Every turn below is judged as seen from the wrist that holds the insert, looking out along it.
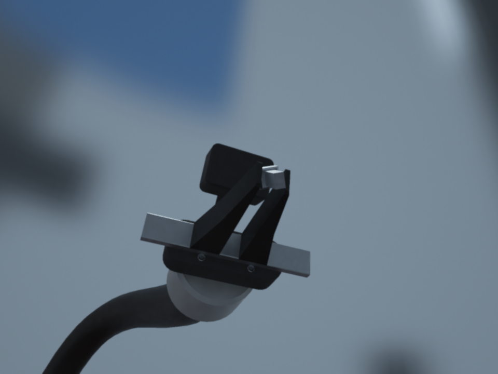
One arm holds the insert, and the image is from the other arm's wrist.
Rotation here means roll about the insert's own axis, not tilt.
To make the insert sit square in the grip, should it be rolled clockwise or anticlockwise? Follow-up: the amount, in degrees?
Anticlockwise, 23°
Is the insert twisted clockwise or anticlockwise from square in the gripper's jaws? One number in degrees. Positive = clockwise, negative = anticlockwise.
23
